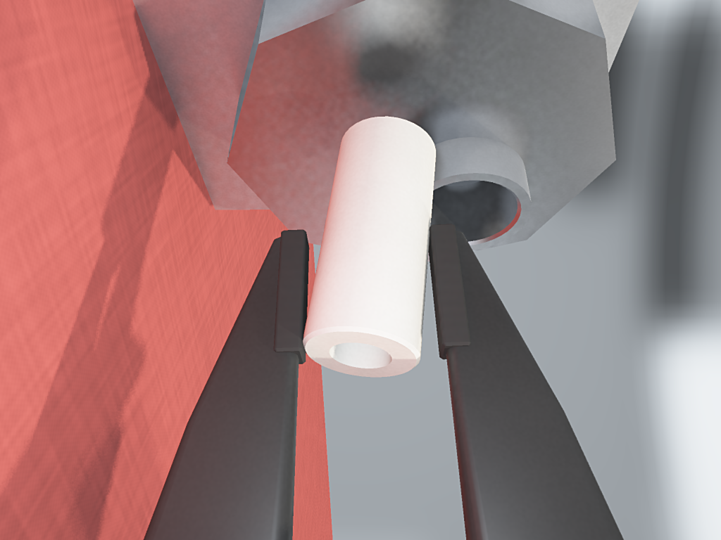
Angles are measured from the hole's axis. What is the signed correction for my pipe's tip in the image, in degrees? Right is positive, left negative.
-6°
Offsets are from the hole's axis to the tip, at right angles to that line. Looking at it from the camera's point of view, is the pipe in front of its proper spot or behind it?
front
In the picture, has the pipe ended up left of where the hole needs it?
Yes
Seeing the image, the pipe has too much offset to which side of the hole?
The left
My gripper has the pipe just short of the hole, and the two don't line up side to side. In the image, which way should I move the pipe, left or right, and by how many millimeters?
Right, 19 mm
